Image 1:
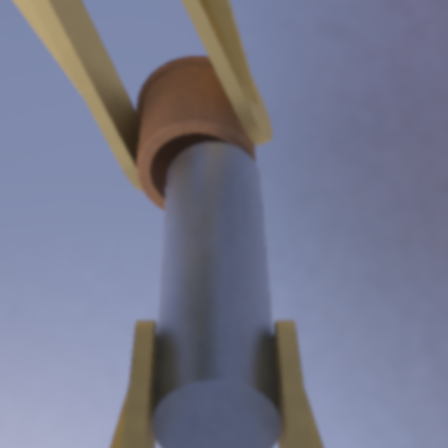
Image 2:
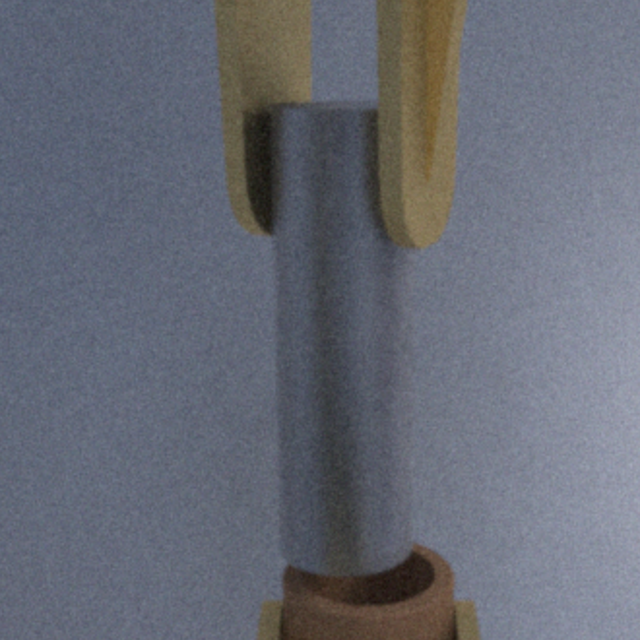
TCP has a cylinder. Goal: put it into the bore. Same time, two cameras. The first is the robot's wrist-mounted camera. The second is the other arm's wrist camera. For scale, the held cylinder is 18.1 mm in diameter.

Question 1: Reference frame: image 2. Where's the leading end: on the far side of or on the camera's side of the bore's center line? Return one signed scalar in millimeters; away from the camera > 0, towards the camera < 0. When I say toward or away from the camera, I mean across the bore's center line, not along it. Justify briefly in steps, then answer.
Image 2: leading end at [345, 544], bore at [368, 572]
Image 1: leading end at [213, 181], bore at [196, 172]
Let g be the gap along the axis, d the offset away from image 2's camera, and s the offset to the right in image 2
s ≈ -3.1 mm
In image 2 it looks 3.7 mm out along the axis: 0.89 g + 0.46 d + 0.01 s = 3.7
In image 1 it looks 3.3 mm across the axis (right is positive): 0.46 d - 0.89 s = 3.3
Solving: g = 3.6 mm, d = 1.2 mm
Answer: 1.2

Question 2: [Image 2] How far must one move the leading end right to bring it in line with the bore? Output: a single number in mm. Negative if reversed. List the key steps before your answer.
Leading end at [345, 544], bore at [368, 572]
Gap along the axis ≈ 3.5 mm
Pushed straight in, it lands at [345, 568]
Its miss has a component of 22.7 px left
Scale that way ≈ 7.31 px/mm
Offset = 22.7 / 7.31 = 3.1 mm
Answer: 3.1
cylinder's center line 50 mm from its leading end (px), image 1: [215, 377]
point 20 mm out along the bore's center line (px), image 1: [195, 236]
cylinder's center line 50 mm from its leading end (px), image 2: [343, 179]
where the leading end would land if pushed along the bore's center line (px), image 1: [213, 171]
